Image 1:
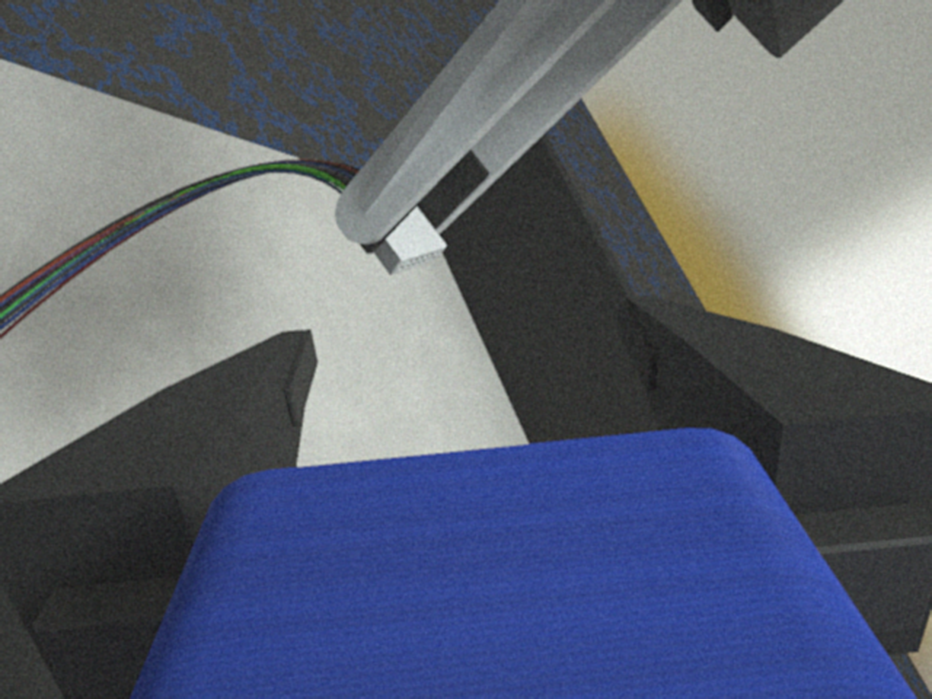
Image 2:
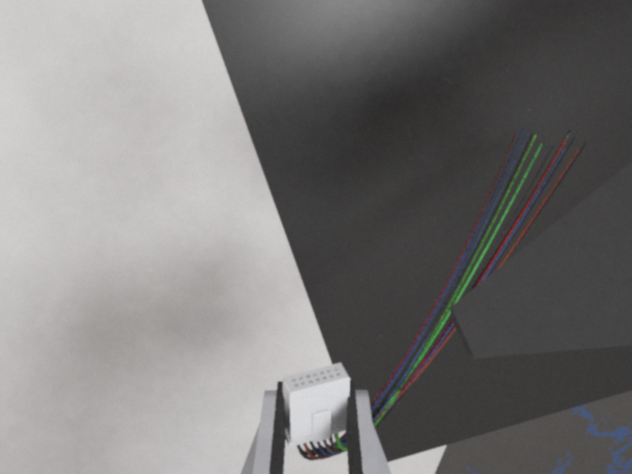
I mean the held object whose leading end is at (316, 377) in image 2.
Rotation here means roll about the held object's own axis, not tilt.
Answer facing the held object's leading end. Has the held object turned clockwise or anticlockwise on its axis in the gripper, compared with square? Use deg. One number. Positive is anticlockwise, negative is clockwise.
20

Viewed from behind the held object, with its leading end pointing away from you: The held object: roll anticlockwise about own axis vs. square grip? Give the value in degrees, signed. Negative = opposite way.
-20

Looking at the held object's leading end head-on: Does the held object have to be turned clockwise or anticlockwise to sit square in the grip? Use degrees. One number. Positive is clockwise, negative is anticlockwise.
20

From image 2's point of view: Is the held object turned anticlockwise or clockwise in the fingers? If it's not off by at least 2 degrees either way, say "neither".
Anticlockwise
